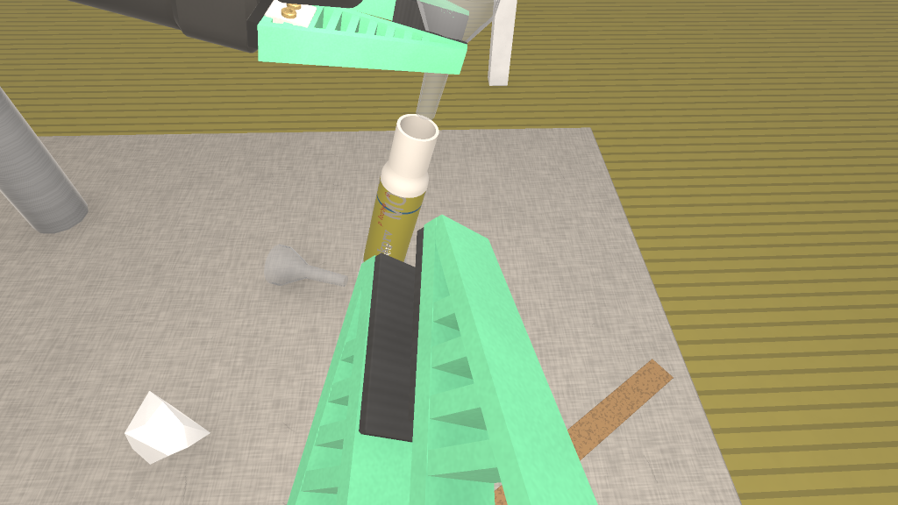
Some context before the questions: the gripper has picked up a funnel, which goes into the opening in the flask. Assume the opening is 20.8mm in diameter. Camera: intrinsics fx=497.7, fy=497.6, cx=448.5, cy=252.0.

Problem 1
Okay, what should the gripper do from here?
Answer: It's lined up and straight, so guide it straight in.
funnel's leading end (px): [425, 114]
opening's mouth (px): [418, 127]
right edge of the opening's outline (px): [435, 132]
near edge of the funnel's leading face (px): [423, 119]
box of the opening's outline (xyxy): [400, 115, 435, 139]
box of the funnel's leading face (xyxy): [416, 108, 434, 120]
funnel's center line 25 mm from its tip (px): [436, 74]
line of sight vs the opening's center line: 54°
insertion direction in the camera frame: [-0.26, 0.62, 0.74]
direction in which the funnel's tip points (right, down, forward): [-0.26, 0.62, 0.74]
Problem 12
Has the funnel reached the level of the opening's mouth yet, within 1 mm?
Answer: no
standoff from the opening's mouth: 10.6 mm
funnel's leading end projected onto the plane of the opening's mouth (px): [421, 129]
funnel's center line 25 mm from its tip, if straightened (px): [436, 74]
